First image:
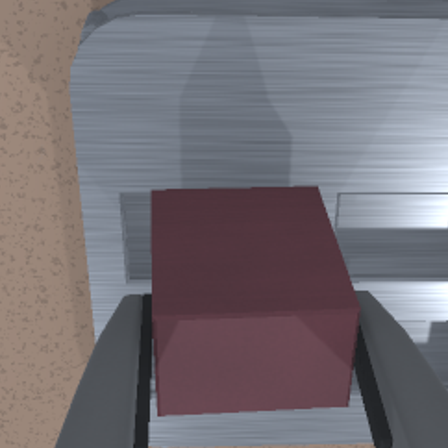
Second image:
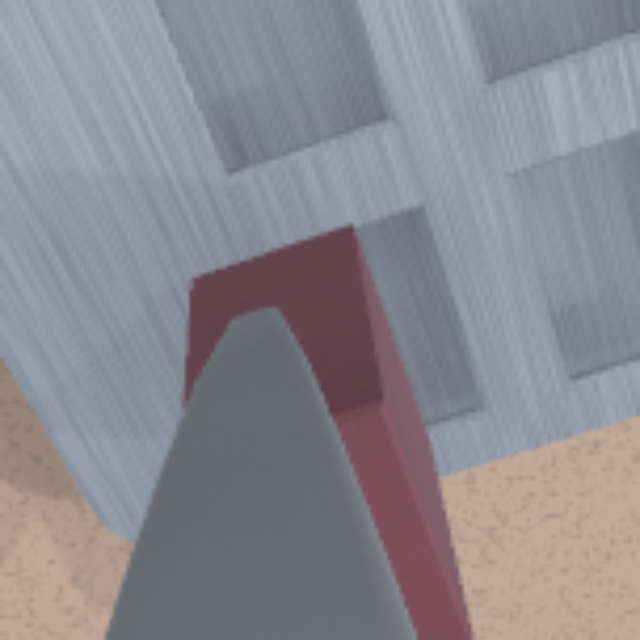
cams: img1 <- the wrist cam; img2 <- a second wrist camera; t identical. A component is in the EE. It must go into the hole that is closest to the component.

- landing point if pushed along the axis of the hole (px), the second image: (310, 321)
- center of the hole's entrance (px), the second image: (378, 341)
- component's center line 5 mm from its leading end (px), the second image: (317, 378)
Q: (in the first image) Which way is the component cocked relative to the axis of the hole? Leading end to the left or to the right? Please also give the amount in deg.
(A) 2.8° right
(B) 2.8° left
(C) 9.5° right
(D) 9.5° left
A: B
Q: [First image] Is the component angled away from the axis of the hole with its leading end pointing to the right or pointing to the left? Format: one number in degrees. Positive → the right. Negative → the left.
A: -2.8
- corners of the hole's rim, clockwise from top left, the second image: (262, 264), (418, 210), (484, 412), (342, 457)
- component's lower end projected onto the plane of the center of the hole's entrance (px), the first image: (232, 208)
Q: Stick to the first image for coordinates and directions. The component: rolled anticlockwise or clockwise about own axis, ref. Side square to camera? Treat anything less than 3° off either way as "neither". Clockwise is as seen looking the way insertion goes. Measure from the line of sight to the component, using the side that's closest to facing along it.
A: clockwise
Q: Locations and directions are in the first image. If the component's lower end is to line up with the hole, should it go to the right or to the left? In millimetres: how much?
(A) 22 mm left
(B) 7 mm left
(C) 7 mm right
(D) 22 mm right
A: B
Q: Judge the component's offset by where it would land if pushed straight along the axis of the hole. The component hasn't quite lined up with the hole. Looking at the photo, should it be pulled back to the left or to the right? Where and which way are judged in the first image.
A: It should be pulled back to the left.
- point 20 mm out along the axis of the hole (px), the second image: (393, 416)
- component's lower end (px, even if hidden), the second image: (315, 360)
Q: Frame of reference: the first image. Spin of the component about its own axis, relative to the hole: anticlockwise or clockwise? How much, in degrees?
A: 0.0°
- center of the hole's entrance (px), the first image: (203, 239)
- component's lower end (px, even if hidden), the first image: (234, 232)
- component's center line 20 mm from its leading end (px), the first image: (242, 282)
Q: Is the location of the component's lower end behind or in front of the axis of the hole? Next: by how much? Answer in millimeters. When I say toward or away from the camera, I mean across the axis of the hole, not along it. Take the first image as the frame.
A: 8 mm in front
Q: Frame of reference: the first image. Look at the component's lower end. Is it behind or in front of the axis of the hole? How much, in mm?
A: 8 mm in front
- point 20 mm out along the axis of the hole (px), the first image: (203, 287)
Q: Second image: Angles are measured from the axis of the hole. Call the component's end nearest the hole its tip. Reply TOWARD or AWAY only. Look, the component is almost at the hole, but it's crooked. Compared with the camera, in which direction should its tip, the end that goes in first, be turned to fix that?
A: TOWARD
